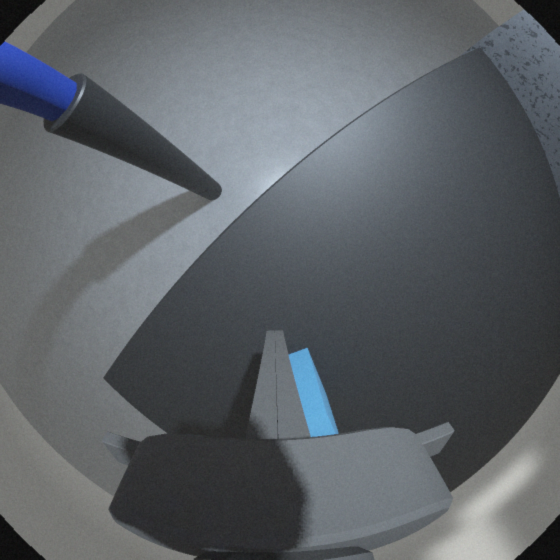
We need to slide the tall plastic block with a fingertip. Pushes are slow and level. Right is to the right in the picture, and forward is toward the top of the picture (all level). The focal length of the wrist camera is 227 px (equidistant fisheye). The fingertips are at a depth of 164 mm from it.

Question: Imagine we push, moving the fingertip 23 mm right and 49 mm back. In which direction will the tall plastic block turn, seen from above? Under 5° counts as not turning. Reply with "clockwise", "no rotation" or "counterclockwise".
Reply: no rotation

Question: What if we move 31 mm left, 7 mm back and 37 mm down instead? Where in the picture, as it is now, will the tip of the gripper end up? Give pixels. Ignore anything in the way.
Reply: (240, 321)

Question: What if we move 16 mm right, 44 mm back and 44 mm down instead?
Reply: (290, 353)

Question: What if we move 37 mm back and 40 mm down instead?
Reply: (274, 349)
